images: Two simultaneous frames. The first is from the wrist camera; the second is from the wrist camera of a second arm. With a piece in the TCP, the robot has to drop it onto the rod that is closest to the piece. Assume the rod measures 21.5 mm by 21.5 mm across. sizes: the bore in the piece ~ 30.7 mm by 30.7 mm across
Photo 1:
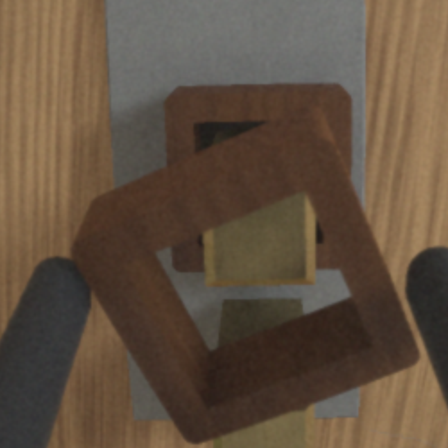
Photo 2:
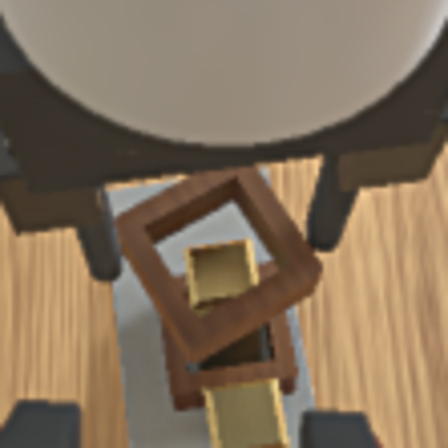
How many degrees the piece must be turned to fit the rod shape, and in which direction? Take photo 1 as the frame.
23° clockwise

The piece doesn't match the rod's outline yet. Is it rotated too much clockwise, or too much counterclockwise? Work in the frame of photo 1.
It's rotated too much counterclockwise.

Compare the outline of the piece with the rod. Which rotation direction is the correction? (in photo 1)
Clockwise

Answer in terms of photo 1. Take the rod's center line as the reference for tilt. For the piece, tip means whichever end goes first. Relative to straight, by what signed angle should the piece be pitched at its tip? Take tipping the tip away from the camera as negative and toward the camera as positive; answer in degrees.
-8°

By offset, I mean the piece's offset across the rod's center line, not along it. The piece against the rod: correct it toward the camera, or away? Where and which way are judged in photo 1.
toward the camera

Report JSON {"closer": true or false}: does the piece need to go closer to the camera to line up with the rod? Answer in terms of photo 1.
{"closer": true}

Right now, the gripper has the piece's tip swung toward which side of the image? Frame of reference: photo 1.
Left

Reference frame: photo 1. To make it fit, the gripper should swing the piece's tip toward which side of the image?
Right

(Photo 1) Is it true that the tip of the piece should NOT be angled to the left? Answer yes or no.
yes

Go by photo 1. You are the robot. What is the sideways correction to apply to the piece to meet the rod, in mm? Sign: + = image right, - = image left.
+2 mm

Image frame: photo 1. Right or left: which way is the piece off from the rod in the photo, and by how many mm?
Left, 2 mm

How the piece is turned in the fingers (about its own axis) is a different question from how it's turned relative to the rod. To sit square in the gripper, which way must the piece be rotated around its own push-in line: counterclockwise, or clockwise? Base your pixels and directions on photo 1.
It must be rotated clockwise, by 23 degrees.
